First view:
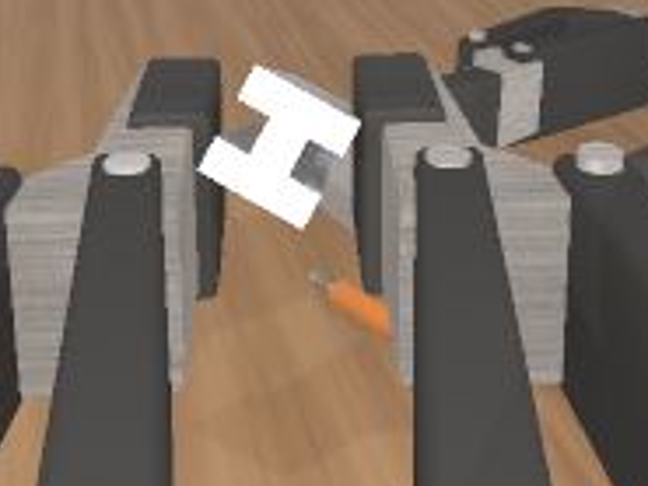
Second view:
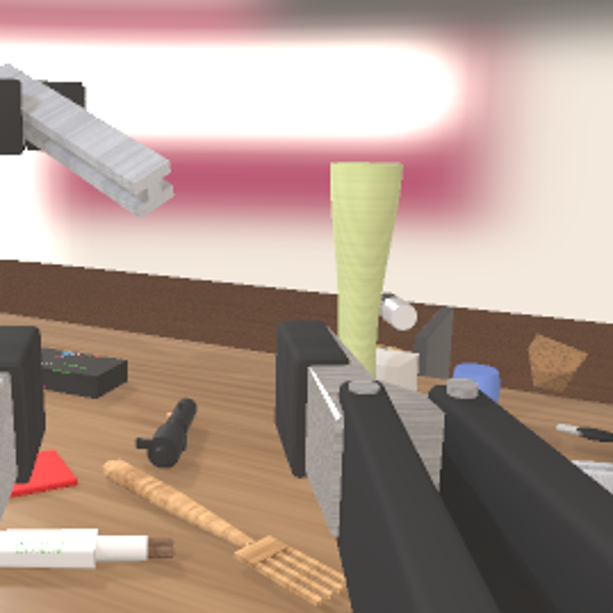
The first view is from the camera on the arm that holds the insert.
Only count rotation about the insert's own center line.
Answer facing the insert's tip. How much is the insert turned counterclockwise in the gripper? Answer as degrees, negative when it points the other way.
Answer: 30
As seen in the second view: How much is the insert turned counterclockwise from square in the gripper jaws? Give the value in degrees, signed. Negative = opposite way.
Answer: 30
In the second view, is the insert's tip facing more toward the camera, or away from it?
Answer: Toward
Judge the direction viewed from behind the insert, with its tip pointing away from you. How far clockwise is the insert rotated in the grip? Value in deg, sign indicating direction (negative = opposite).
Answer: 30
